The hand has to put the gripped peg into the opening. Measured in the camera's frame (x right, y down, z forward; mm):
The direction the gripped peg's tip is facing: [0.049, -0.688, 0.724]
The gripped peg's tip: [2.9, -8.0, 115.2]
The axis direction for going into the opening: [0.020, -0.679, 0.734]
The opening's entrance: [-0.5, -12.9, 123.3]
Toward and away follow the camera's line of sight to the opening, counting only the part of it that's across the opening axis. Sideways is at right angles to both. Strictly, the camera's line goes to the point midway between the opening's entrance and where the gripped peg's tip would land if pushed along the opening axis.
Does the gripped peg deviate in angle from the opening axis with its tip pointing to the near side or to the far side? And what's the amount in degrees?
near side, 1°
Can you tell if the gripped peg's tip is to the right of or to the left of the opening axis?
right
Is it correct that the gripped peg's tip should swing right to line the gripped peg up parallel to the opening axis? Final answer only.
no
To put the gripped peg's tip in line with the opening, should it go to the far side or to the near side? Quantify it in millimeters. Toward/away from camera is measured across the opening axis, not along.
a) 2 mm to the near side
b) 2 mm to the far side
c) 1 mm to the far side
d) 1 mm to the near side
b
